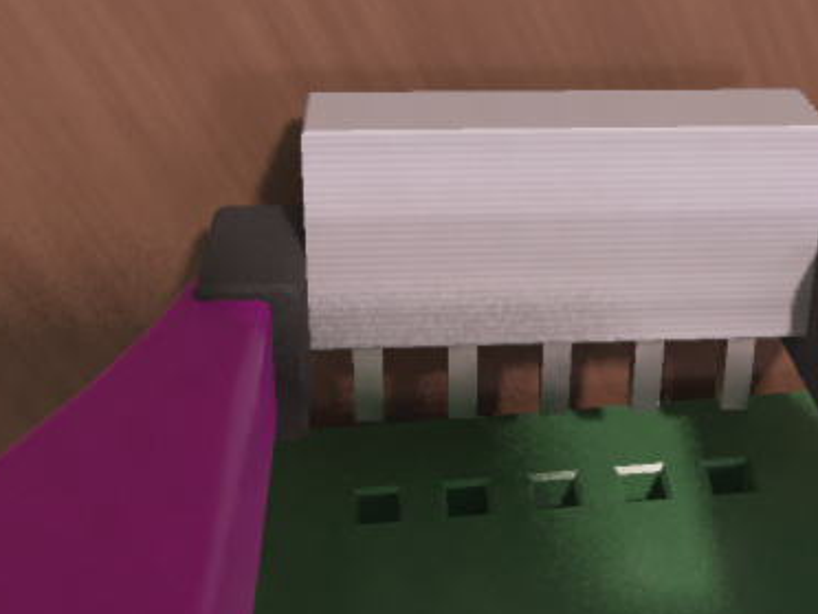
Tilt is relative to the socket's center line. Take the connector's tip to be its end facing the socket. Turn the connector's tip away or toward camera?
away
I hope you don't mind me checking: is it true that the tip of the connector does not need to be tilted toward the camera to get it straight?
Yes
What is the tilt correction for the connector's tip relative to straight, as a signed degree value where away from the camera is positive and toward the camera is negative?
+7°
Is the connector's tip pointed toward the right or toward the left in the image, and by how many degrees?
Toward the left, 2°
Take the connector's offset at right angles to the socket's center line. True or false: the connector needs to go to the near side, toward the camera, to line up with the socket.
True
